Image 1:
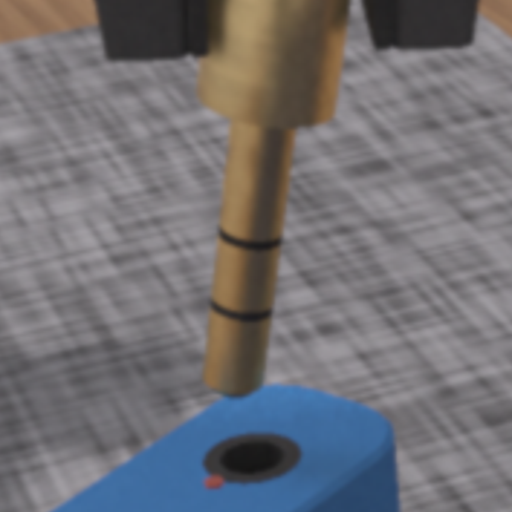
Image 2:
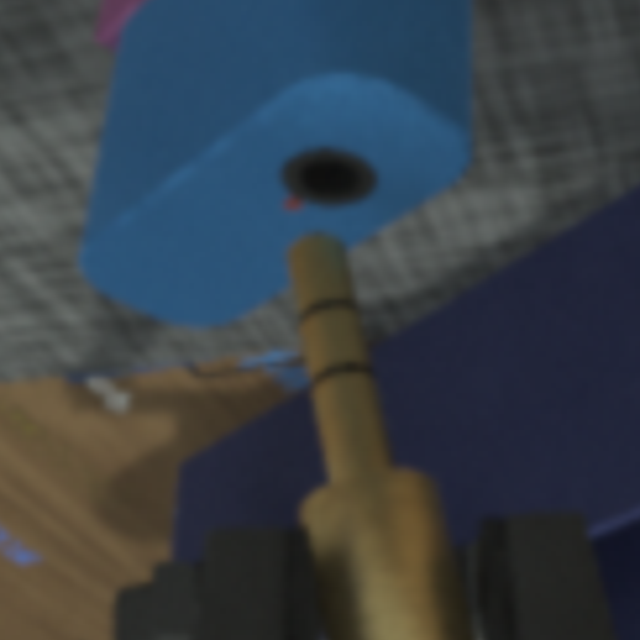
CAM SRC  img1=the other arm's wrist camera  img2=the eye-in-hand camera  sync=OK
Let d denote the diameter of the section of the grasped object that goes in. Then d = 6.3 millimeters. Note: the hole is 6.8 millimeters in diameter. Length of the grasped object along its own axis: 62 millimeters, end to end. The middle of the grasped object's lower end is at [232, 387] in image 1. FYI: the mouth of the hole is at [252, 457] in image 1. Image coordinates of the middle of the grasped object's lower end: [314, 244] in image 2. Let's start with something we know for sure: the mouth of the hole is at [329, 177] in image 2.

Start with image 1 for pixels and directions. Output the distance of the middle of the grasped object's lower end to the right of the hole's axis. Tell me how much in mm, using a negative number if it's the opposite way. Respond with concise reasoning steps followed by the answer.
Tip at [232, 387], hole at [252, 457]
Gap along the axis ≈ 8.5 mm
Pushed straight in, it lands at [241, 460]
Its miss has a component of 10.9 px to the left
Scale that way ≈ 9.46 px/mm
Offset = 10.9 / 9.46 = 1.2 mm
So: -1.2

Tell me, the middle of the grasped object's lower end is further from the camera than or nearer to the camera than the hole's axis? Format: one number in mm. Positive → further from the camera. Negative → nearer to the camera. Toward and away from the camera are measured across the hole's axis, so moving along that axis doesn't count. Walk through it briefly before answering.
Image 1: tip at [232, 387], hole at [252, 457]
Image 2: tip at [314, 244], hole at [329, 177]
Let g be the gap along the axis, d the offset away from image 1's camera, and s the offset to the right in image 1
s ≈ -1.2 mm
In image 1 it looks 7.3 mm out along the axis: 0.87 g + 0.5 d = 7.3
In image 2 it looks 7.0 mm out along the axis: 0.8 g - 0.59 d - 0.07 s = 7.0
Solving: g = 8.5 mm, d = -0.2 mm
So: -0.2

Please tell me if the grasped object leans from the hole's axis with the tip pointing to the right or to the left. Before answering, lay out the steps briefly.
Tip at [232, 387]
30 mm back along its center line: [266, 100]
If it were straight, that would be at [194, 100]
The difference has a component of 71.6 px to the right
At about 10.67 px/mm, that's 71.6 / 10.67 = 6.7 mm
Its tail end leans asin(6.7 / 30) = 13° that way, so its tip points to the left
So: left
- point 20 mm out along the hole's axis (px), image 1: [229, 282]
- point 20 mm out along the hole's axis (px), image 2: [319, 338]
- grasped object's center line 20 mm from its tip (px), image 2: [349, 410]
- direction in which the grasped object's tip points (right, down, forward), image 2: [-0.23, -0.78, 0.58]
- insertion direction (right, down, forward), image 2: [-0.01, -0.79, 0.61]
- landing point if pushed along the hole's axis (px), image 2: [318, 179]
